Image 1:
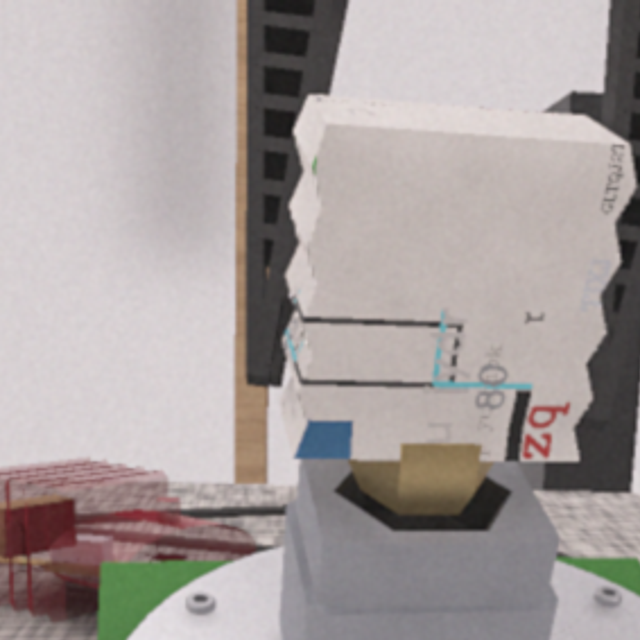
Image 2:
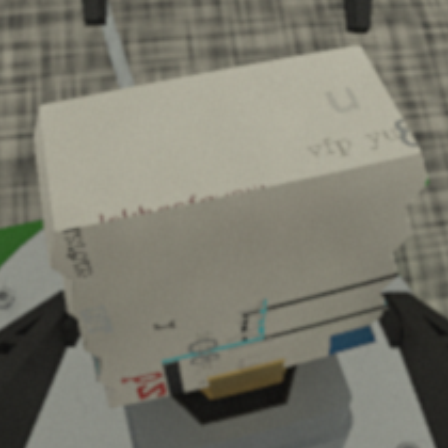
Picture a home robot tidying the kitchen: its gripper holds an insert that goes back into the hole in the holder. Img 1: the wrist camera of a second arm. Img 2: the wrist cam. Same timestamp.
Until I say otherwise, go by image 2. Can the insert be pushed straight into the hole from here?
Yes. It's lined up and straight, so push it straight in.
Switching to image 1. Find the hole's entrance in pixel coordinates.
(424, 491)
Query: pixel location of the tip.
(418, 489)
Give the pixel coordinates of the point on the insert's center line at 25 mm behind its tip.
(434, 362)
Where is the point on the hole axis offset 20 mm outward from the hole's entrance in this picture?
(437, 391)
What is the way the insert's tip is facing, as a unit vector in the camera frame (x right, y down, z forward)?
[-0.10, 0.85, 0.52]
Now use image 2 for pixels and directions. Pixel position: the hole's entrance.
(225, 349)
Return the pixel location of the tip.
(230, 349)
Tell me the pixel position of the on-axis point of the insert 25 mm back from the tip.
(228, 287)
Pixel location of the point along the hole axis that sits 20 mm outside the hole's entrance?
(223, 301)
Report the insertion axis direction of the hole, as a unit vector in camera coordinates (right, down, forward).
[0.00, 0.66, 0.75]
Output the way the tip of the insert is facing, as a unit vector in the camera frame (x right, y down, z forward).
[0.00, 0.66, 0.75]
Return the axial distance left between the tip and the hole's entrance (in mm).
0.1
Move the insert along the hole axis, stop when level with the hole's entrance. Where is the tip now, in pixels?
(230, 349)
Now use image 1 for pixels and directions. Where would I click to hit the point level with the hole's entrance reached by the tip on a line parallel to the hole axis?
(418, 490)
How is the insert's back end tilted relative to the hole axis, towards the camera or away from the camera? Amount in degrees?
0 degrees
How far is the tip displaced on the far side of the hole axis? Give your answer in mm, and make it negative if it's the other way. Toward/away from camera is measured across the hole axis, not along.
0.0
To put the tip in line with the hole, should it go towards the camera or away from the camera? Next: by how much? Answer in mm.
0.0 mm
